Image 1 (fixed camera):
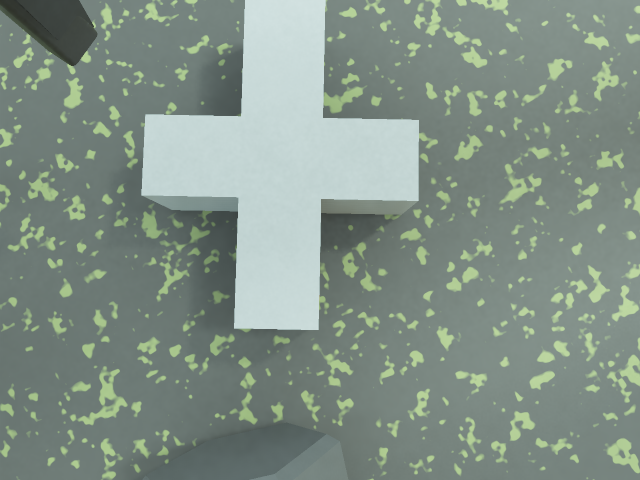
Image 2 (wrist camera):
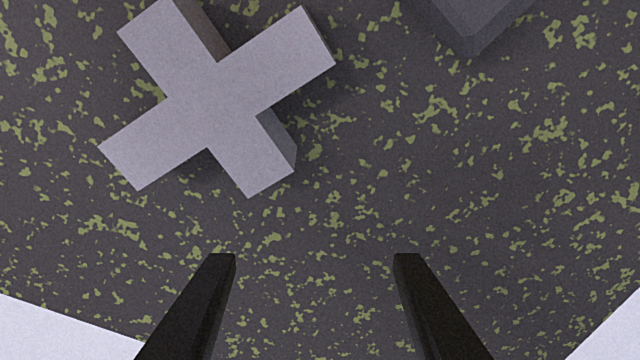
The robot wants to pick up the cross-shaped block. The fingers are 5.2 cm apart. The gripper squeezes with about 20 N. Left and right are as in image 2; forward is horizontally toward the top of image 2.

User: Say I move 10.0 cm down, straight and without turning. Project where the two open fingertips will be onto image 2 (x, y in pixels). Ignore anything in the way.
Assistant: (268, 155) and (361, 155)

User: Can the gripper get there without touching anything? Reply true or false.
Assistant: false

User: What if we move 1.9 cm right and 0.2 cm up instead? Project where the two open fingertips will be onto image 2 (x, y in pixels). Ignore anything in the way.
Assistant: (293, 264) and (451, 264)

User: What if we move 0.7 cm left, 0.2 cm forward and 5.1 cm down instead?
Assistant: (240, 190) and (357, 190)

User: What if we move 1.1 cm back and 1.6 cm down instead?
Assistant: (246, 262) and (383, 262)

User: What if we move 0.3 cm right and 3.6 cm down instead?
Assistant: (259, 210) and (384, 210)
